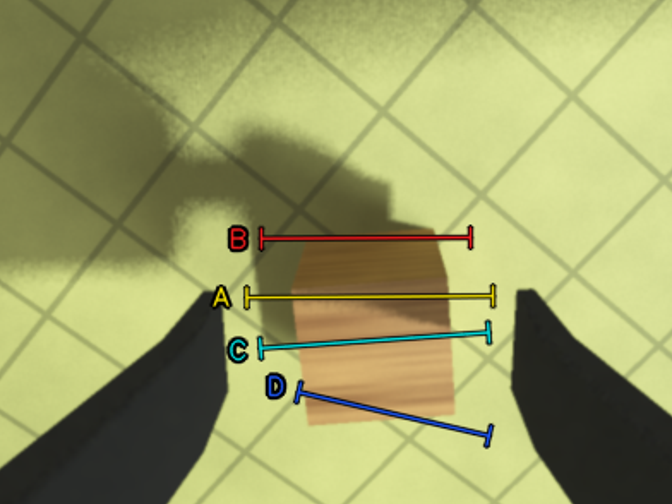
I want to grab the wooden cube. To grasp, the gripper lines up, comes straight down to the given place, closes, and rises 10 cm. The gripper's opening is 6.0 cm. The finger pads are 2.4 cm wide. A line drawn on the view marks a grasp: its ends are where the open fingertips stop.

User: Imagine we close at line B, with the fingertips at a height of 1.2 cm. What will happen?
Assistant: It's held firmly, and lifts cleanly.
